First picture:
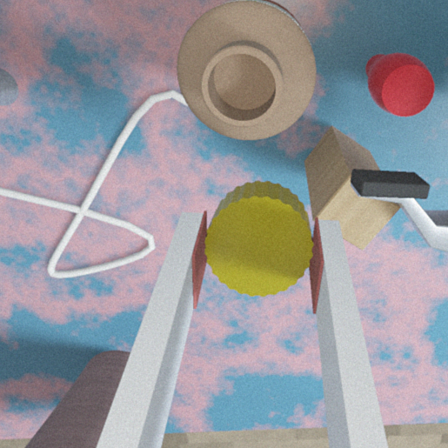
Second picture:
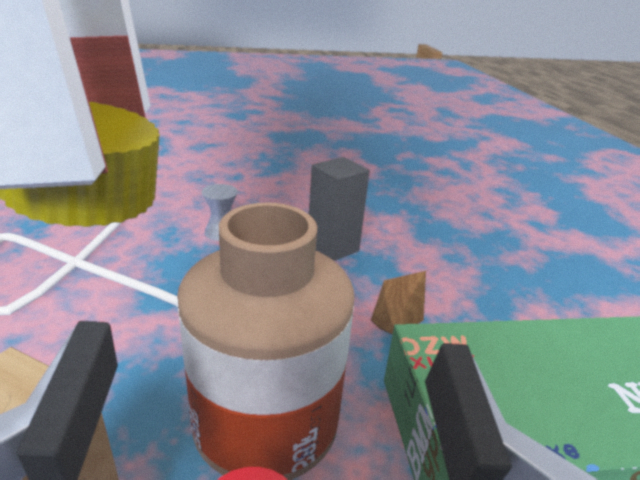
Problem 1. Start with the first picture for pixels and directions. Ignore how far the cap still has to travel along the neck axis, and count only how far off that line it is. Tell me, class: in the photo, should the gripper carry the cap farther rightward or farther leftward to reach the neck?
It should carry it farther leftward.
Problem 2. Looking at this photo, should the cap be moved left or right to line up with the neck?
It should be moved left.
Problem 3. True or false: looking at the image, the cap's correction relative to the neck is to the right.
False
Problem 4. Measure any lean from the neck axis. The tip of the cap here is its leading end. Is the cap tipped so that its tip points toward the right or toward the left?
Its tip points toward the right.
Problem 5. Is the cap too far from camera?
Yes
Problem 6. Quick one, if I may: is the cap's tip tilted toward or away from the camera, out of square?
Away
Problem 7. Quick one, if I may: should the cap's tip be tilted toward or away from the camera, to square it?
Toward
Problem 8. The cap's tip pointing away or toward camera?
away
